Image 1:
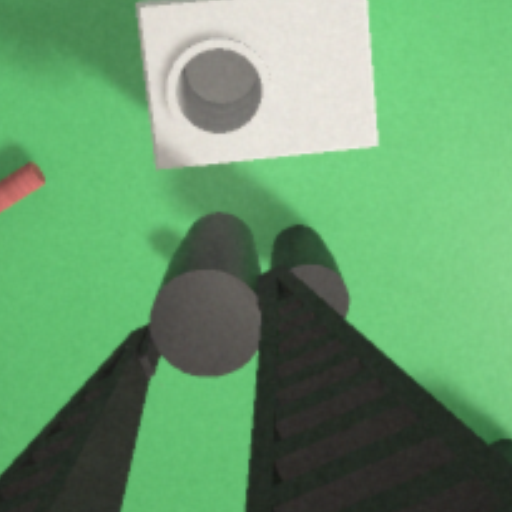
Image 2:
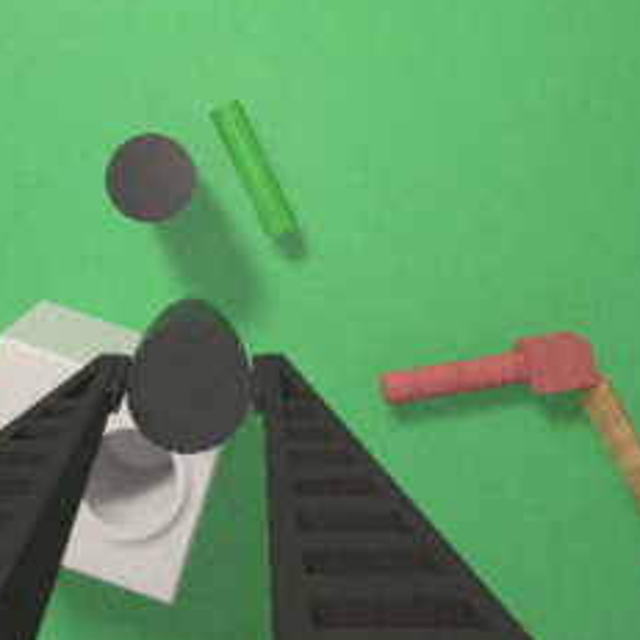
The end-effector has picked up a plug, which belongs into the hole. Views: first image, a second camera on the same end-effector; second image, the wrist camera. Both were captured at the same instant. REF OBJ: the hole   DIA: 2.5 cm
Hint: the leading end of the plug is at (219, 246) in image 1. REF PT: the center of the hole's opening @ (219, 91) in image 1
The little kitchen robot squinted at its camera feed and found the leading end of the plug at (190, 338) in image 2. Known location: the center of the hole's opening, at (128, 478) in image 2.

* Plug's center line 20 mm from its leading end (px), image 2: (190, 361)
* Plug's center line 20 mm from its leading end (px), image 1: (213, 283)
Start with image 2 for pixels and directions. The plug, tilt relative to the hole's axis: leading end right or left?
Left
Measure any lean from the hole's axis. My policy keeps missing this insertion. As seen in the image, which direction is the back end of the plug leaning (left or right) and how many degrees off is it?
Right, 3 degrees
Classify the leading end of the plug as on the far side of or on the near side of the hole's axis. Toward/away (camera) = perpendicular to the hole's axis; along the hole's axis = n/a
Near side
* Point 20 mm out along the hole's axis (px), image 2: (116, 516)
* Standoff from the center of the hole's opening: 11.6 mm
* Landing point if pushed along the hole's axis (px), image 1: (220, 228)
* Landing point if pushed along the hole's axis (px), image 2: (193, 327)
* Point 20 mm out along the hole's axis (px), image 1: (217, 108)
